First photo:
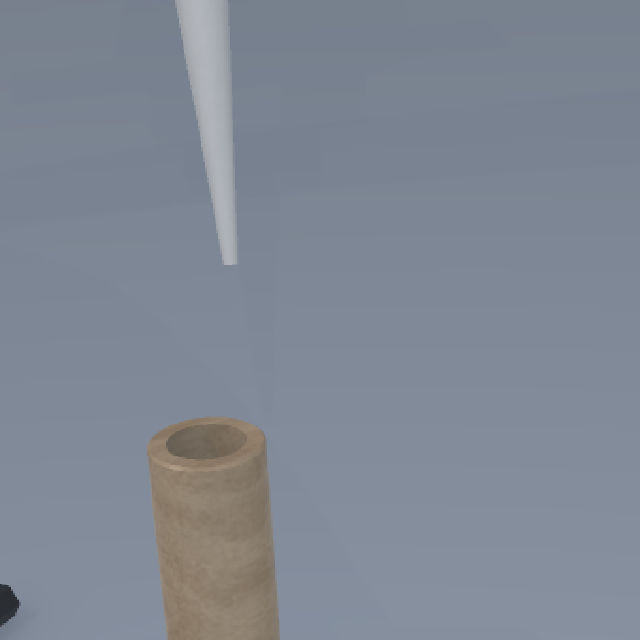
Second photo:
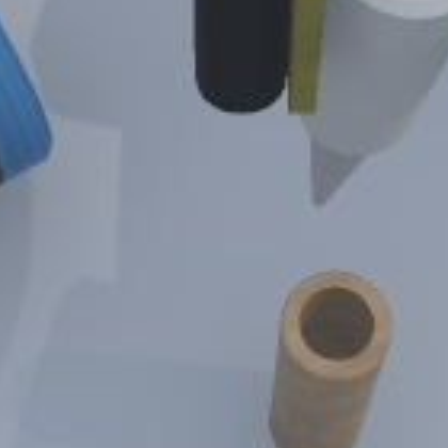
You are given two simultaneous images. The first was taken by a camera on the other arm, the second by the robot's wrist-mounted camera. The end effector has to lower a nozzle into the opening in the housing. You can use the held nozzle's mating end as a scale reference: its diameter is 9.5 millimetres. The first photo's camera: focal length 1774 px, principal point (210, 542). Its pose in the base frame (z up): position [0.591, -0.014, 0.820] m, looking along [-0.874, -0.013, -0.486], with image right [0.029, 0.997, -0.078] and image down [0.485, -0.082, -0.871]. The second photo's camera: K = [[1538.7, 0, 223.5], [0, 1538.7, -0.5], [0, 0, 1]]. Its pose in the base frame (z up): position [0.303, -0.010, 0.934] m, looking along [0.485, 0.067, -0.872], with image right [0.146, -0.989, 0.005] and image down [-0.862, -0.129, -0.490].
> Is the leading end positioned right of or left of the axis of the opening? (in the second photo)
Left
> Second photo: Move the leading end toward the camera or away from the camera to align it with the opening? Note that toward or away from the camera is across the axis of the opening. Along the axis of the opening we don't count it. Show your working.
The second photo: leading end at (318, 199), opening at (336, 323)
The first photo: leading end at (231, 263), opening at (206, 441)
Let g be the gap along the axis, d the offset away from the second photo's camera, and s the offset to the right in the second photo
s ≈ -5.6 mm
In the second photo it looks 15.1 mm out along the axis: 0.31 g + 0.95 d + 0.04 s = 15.1
In the first photo it looks 21.7 mm out along the axis: 0.9 g - 0.43 d + 0.03 s = 21.7
Solving: g = 27.7 mm, d = 7.1 mm
Answer: Toward
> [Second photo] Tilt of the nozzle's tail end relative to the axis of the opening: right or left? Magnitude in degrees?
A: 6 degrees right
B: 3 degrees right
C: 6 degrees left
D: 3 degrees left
B
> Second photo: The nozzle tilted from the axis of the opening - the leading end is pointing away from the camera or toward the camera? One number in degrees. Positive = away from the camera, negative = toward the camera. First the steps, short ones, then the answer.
If it were straight, the nozzle would be seen about 22° from end-on
It's seen about 11° from end-on
Its tail end leans 22 - 11 = 11° toward the camera, so its leading end points away from the camera
Answer: 11
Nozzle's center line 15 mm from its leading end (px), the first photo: (217, 141)
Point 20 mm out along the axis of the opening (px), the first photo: (194, 303)
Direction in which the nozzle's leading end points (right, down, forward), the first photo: [0.11, 0.95, 0.31]
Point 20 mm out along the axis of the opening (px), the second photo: (346, 278)
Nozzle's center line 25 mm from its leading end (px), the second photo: (333, 160)
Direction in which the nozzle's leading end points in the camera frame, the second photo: [-0.01, 0.31, 0.95]
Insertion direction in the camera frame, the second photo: [0.00, 0.49, 0.87]
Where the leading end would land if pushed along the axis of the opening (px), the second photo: (308, 270)
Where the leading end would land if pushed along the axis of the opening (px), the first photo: (246, 462)
